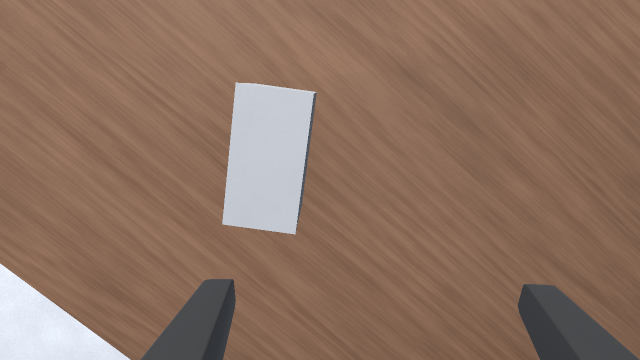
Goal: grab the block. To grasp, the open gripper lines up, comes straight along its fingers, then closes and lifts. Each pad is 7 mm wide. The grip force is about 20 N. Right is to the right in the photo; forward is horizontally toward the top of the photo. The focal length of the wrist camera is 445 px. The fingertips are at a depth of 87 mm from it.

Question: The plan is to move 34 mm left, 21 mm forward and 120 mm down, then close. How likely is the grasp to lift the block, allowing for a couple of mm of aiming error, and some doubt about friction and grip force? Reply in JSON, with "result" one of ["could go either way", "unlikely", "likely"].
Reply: {"result": "likely"}
